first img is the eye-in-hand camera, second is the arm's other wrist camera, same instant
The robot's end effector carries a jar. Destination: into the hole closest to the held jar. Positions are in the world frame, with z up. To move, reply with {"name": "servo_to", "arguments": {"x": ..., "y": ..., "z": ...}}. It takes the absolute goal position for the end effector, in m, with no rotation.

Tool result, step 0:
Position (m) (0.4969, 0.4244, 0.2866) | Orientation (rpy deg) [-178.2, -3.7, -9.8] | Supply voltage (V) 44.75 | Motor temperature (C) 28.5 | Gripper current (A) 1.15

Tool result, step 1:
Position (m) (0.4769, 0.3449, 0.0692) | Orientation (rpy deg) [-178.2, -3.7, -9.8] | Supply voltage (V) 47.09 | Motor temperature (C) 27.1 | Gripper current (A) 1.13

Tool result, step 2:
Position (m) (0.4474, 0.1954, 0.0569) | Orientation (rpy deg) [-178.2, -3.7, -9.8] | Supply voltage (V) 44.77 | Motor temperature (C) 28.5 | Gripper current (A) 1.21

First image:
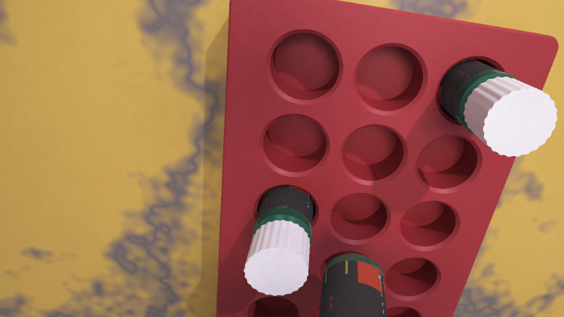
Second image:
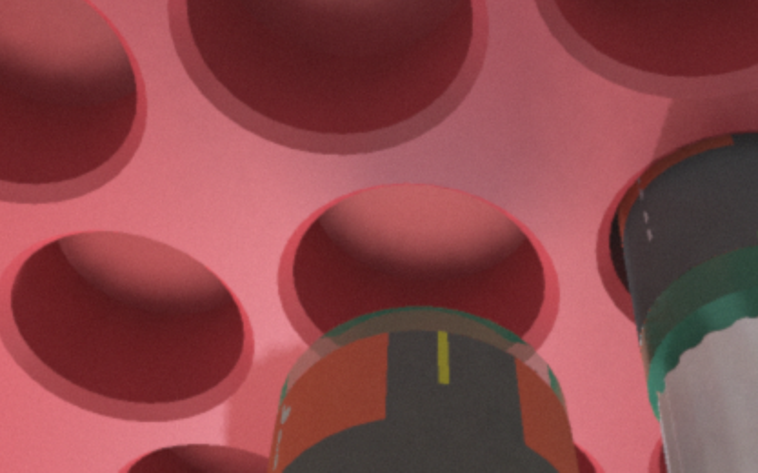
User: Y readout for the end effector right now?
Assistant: 0.1954 m
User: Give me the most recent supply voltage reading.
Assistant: 44.77 V
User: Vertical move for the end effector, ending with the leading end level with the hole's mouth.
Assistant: {"name": "servo_to", "arguments": {"x": 0.4474, "y": 0.1954, "z": 0.0386}}
